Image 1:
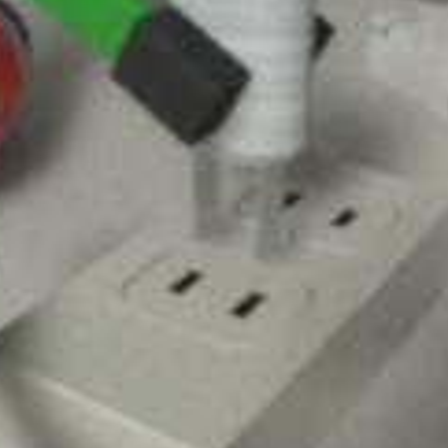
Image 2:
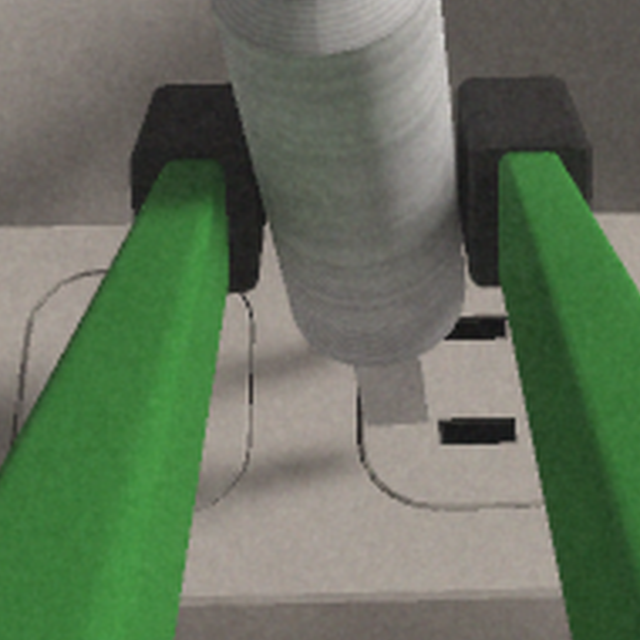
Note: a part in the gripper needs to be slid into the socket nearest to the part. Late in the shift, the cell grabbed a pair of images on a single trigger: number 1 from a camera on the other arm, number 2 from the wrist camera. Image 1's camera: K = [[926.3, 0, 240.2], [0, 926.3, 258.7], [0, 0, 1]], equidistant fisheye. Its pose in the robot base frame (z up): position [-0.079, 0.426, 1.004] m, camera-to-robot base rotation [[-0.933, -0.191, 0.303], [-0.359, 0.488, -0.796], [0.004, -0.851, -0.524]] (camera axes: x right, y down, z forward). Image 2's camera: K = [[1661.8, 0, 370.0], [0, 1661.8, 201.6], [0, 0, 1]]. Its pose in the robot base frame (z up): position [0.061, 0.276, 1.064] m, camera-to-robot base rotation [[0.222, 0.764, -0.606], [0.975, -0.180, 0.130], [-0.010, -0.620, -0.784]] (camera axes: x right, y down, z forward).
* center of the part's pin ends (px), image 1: [236, 245]
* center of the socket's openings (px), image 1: [216, 293]
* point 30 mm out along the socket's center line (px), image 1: [214, 130]
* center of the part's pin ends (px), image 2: [395, 364]
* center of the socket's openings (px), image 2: [473, 378]
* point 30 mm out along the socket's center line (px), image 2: [486, 200]
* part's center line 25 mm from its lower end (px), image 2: [371, 223]
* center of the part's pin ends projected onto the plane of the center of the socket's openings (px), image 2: [395, 390]
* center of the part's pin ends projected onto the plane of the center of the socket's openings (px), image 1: [236, 269]
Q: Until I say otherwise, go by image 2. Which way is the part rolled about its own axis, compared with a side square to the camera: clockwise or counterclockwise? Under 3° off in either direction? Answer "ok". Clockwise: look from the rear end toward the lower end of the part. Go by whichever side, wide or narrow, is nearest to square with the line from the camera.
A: clockwise
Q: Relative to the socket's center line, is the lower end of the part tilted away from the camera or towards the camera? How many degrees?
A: 3° away
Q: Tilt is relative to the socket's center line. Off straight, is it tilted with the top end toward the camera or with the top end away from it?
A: Top toward
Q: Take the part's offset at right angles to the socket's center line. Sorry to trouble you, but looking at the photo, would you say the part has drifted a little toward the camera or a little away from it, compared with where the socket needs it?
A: toward
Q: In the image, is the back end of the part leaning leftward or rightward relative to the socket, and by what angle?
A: Leftward, 5°
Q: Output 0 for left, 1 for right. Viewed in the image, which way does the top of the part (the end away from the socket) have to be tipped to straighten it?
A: 1
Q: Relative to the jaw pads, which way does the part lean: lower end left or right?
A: right
